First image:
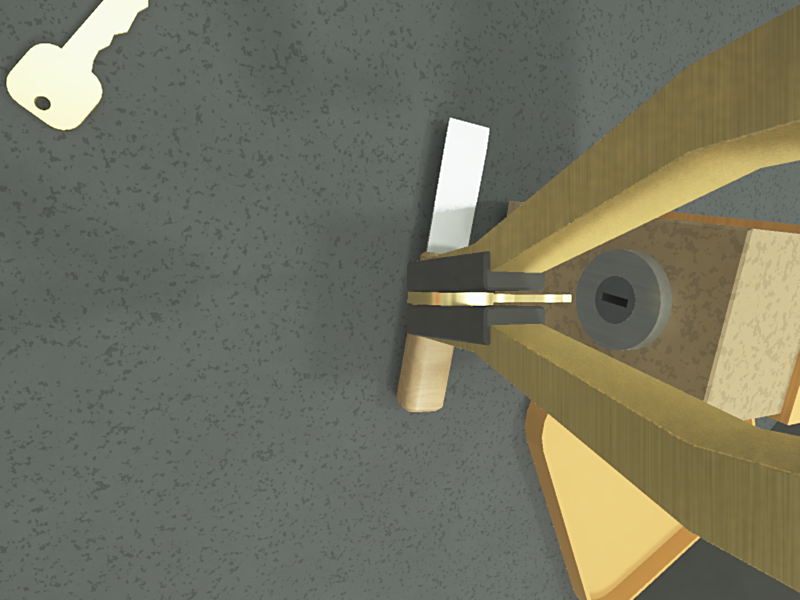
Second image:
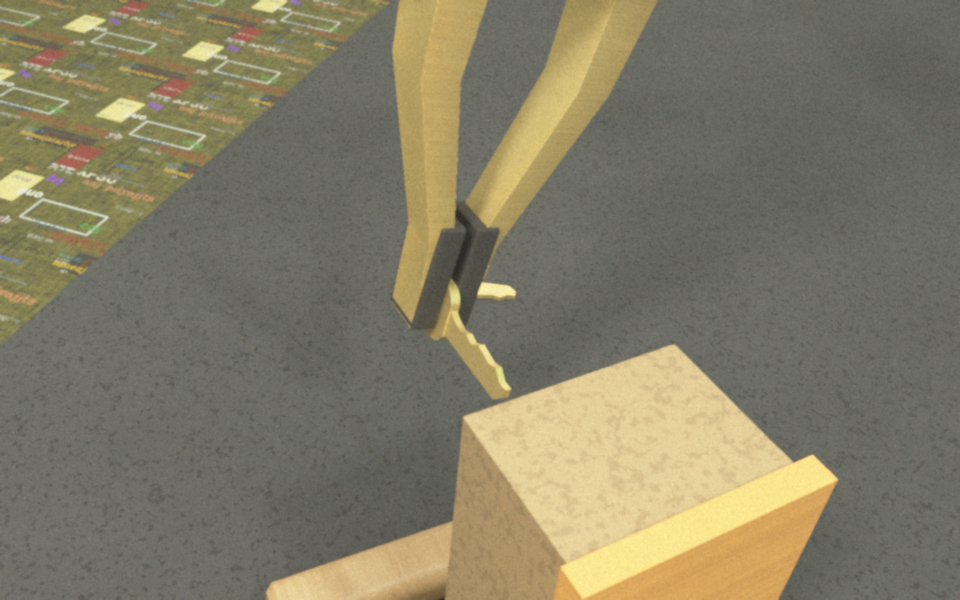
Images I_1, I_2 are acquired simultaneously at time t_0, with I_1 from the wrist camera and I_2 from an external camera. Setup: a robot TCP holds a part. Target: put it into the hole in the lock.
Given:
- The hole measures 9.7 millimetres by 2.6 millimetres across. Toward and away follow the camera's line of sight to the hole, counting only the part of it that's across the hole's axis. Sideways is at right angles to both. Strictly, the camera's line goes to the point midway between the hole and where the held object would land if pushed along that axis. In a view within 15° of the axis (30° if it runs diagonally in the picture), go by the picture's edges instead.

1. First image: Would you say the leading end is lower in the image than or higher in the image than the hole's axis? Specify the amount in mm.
higher, 0.6 mm
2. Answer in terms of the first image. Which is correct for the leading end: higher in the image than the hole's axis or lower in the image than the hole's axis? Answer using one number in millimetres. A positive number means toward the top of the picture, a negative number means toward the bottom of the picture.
0.6
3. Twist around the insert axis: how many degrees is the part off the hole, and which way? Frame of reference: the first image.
12.3°, counterclockwise
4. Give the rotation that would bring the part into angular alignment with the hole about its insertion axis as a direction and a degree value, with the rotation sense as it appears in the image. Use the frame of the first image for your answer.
clockwise 12.3 deg
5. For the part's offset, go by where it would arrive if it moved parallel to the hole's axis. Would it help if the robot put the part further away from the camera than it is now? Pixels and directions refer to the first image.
Yes
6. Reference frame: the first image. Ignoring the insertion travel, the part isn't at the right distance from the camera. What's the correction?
Move it farther from the camera.
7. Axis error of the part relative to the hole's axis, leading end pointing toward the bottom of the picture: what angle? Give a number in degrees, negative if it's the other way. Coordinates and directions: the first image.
0.0
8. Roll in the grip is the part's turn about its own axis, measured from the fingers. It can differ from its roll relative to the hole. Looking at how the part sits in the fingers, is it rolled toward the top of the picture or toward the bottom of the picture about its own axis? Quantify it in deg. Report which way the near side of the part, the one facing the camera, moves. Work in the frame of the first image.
down, 1.7°
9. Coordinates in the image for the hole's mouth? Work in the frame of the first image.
x=614, y=299
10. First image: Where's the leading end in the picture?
x=567, y=298
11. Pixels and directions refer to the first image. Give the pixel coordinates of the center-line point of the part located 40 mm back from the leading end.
x=450, y=298
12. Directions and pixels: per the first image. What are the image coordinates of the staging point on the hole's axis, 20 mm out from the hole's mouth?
x=566, y=299
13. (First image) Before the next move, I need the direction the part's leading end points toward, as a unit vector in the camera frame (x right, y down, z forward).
[0.89, 0.00, 0.45]
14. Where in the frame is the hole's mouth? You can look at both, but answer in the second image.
x=547, y=455
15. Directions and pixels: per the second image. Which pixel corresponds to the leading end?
x=506, y=393
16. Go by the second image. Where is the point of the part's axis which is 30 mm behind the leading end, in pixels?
x=452, y=323
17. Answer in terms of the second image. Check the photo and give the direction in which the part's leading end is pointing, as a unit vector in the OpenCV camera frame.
[0.48, 0.59, -0.65]
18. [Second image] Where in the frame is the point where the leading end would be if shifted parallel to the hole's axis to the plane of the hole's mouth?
x=550, y=451
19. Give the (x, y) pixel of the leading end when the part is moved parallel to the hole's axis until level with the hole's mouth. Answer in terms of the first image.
x=618, y=298
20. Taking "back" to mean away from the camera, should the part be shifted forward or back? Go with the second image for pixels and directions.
back
